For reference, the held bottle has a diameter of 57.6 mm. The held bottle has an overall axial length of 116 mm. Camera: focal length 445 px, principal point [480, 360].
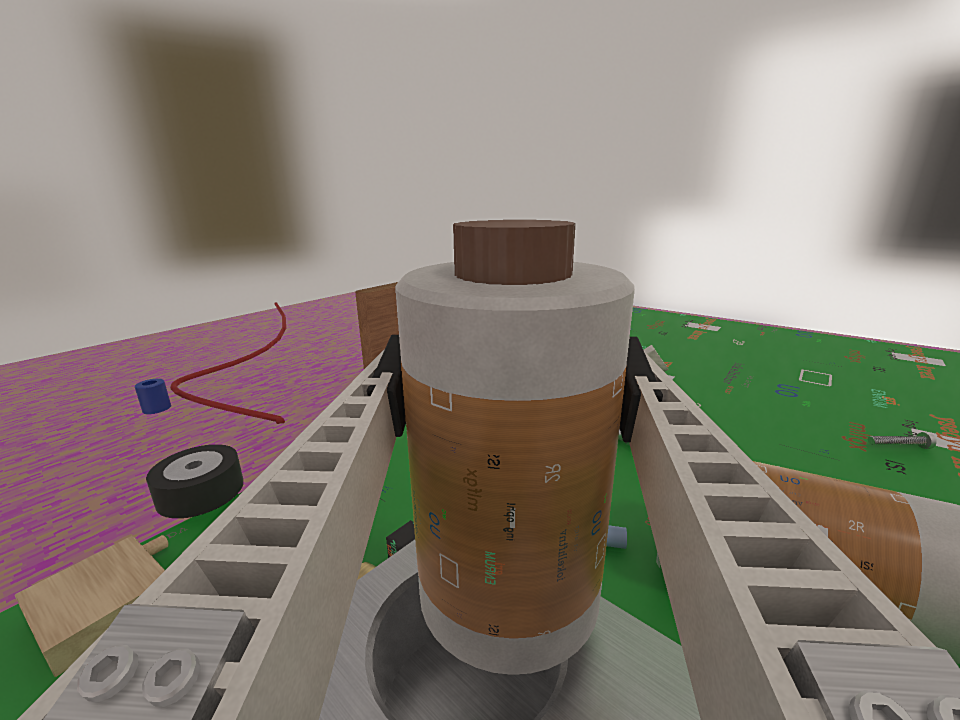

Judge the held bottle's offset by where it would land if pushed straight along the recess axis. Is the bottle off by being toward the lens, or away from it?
Away from the lens, 9 mm.
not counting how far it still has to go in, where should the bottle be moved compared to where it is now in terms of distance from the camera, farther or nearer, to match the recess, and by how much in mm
nearer, 9 mm
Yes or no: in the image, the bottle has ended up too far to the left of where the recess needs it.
No
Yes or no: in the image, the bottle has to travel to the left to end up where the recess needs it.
Yes
